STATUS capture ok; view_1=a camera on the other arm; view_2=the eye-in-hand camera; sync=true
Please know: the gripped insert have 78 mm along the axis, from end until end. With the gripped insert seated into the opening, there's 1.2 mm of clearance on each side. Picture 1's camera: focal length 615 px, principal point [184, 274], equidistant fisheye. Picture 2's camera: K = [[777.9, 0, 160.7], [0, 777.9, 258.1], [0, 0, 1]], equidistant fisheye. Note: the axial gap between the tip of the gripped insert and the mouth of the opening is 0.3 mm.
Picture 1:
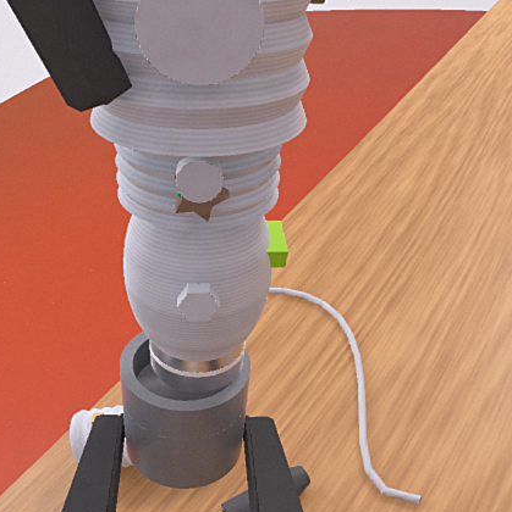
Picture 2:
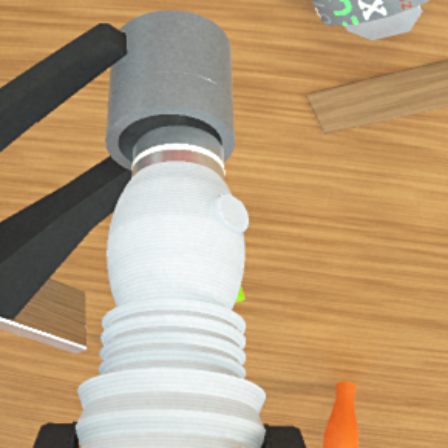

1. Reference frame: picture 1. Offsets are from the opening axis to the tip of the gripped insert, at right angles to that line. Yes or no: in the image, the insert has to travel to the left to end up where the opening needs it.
Yes
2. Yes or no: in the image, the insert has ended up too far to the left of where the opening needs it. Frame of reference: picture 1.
No
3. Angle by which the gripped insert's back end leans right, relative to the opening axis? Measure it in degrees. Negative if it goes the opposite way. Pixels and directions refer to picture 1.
-1
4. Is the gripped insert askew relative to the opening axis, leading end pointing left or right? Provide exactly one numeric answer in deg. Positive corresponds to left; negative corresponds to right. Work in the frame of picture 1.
-1
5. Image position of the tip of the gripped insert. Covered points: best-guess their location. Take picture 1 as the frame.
[197, 361]
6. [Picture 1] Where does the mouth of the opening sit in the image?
[185, 362]
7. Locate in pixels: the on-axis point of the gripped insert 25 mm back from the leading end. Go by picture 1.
[197, 250]
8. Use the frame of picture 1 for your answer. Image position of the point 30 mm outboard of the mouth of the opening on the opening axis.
[187, 225]
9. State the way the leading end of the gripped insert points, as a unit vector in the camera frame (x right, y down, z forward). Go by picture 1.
[0.01, 0.82, 0.58]
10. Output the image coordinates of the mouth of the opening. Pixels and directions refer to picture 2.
[170, 144]
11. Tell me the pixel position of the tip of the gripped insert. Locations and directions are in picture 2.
[178, 150]
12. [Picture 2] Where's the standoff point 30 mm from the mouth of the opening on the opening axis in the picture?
[168, 287]
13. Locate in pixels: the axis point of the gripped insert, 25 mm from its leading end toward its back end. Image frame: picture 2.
[175, 267]
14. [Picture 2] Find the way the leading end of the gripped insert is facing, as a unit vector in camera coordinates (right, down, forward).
[0.03, -0.90, 0.44]
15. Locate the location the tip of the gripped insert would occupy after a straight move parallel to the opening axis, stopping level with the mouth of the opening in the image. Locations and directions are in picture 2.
[178, 149]
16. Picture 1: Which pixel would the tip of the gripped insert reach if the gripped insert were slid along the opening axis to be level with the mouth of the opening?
[197, 362]
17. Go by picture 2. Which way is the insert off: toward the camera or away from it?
Away from the camera, 1.6 mm.
